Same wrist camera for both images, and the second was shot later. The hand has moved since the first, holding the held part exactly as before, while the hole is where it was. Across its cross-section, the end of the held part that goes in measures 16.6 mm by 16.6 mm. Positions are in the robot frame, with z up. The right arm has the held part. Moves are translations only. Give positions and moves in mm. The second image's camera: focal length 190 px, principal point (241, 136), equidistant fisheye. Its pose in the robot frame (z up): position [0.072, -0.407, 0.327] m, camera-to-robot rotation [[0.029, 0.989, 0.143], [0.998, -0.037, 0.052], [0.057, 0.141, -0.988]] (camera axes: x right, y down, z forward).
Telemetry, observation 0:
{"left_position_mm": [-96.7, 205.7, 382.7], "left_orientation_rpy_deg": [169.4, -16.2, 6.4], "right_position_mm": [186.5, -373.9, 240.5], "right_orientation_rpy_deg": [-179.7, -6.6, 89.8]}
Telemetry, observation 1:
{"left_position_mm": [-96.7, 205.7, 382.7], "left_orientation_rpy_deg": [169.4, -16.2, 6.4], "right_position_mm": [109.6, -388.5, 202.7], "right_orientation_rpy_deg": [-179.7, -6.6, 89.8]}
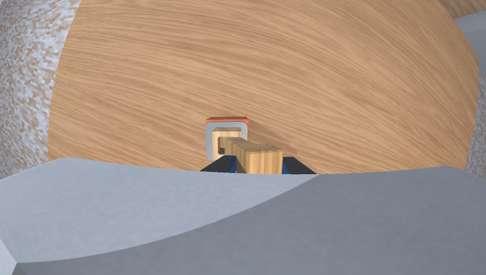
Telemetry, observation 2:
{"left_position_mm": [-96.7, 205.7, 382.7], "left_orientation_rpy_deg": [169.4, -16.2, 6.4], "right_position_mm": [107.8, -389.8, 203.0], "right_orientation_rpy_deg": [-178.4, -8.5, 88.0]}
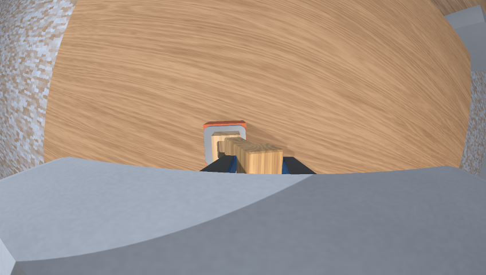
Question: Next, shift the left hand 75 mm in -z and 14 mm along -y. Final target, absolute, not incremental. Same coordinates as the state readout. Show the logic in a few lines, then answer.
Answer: Now at [-96.7, 205.7, 382.7]
Move by [0.0, -14.0, -75.0]
x: -96.7 + 0.0 = -96.7
y: 205.7 - 14.0 = 191.7
z: 382.7 - 75.0 = 307.7
Answer: [-96.7, 191.7, 307.7]
